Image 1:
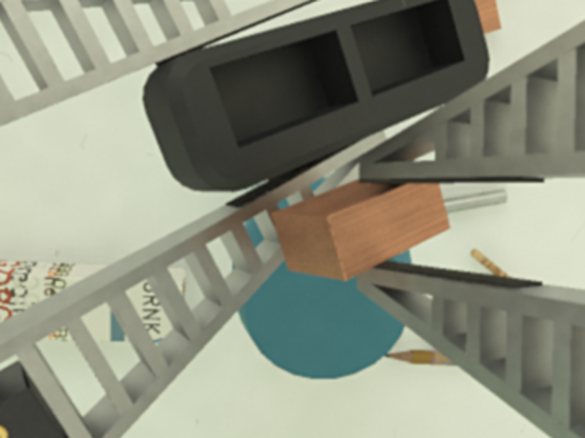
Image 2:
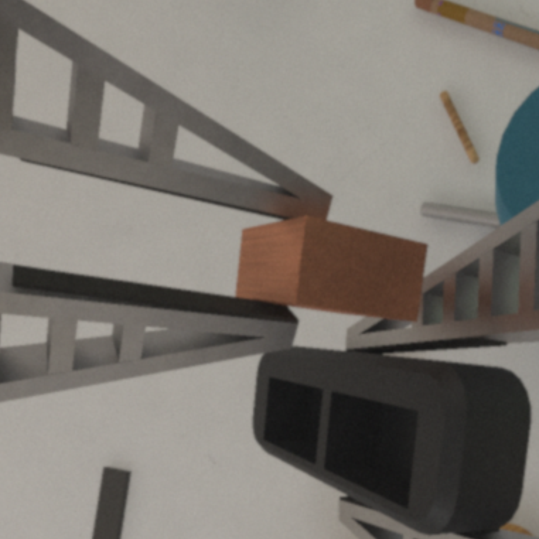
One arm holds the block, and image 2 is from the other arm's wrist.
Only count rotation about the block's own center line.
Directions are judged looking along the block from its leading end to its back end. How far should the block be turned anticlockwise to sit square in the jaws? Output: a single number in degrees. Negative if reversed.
19.9
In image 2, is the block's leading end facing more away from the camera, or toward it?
away
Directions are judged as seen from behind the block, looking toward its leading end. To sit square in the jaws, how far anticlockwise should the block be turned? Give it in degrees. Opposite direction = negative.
-19.9
